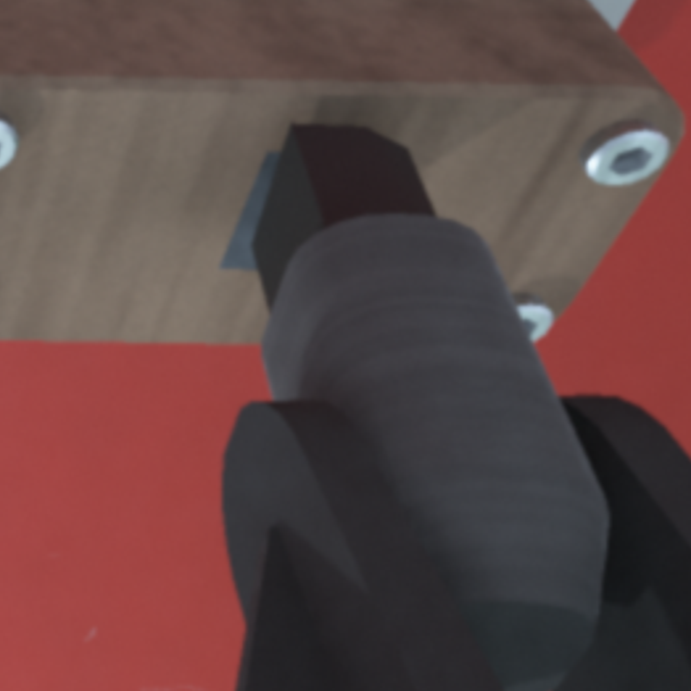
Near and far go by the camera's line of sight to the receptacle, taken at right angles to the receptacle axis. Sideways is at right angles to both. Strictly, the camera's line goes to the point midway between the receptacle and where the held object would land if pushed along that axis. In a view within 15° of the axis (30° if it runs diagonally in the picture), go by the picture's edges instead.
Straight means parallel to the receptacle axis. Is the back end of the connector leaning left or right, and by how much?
Left, 5.6°

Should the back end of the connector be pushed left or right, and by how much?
Right, 5.6°

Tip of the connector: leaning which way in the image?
Right

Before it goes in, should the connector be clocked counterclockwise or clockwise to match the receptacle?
clockwise

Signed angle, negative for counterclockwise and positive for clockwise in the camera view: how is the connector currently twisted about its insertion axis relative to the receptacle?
-3.9°

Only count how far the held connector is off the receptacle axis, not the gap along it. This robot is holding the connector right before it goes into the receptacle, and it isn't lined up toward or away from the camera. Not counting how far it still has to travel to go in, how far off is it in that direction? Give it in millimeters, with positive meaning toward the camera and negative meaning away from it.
+4.4 mm

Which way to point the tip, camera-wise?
Toward the camera.

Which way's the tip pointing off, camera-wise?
Away from the camera.

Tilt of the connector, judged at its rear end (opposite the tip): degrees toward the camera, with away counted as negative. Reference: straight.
3.8°

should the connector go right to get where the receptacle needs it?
no
